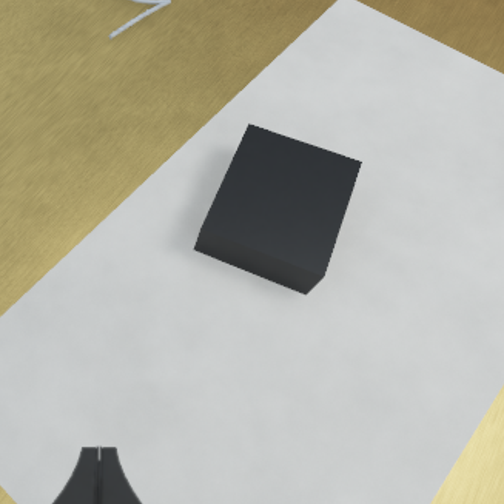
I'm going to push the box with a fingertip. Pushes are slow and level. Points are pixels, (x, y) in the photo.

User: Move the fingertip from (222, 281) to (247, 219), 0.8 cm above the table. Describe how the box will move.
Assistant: It slides, and turns clockwise by about 10° (seen from above).
